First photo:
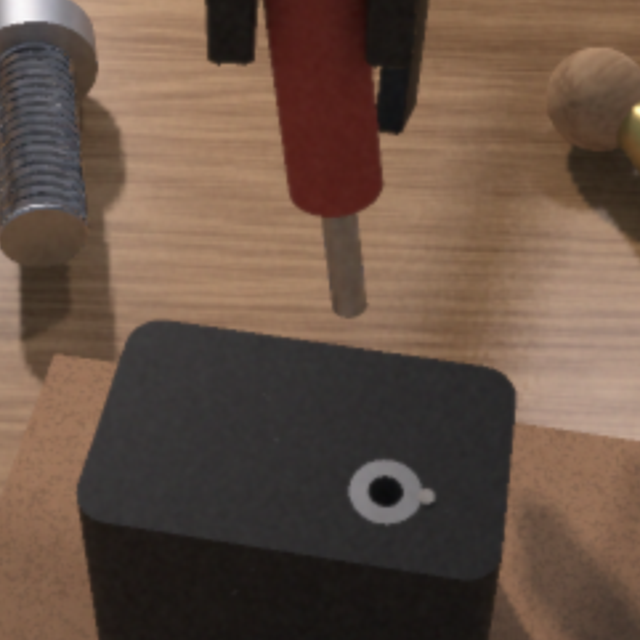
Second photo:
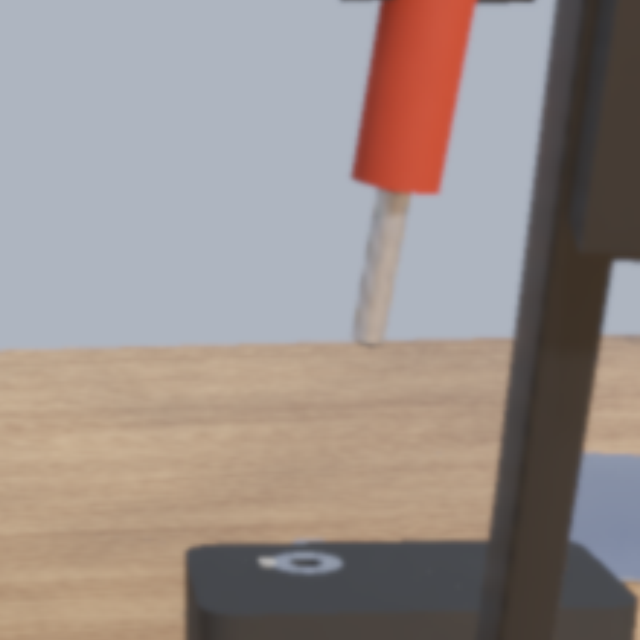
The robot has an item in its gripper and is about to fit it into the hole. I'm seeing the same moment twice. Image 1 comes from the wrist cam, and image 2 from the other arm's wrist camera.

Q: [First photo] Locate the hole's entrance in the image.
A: [385, 491]
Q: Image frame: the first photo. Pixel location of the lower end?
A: [350, 309]
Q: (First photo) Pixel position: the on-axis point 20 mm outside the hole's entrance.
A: [392, 390]
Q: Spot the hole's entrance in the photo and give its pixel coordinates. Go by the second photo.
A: [306, 562]
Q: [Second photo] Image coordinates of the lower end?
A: [366, 343]
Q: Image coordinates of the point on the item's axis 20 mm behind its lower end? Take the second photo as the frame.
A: [398, 166]
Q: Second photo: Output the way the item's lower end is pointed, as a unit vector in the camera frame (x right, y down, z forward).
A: [-0.15, 0.89, 0.44]
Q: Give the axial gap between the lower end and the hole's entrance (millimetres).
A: 27.5
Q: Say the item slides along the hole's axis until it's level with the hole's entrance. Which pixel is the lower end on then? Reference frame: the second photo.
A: [358, 572]
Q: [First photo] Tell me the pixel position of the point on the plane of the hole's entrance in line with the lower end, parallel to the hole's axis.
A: [344, 452]
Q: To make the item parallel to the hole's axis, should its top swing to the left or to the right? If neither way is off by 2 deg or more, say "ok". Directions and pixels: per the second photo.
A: Left
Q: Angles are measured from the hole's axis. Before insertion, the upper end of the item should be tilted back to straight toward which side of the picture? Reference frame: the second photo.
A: Left
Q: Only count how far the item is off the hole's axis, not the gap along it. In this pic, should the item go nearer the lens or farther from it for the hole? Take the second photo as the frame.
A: Farther
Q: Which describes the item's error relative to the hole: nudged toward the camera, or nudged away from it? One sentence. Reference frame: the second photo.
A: It's nudged toward the camera.
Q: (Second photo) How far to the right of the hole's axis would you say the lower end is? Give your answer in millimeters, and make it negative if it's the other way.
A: 6.5
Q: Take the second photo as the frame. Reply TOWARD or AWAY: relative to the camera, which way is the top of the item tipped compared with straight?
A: TOWARD
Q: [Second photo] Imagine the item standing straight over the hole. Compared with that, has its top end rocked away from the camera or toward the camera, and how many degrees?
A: Toward the camera, 4 degrees.
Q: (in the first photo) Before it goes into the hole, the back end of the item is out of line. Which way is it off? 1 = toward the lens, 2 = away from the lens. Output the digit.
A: 2
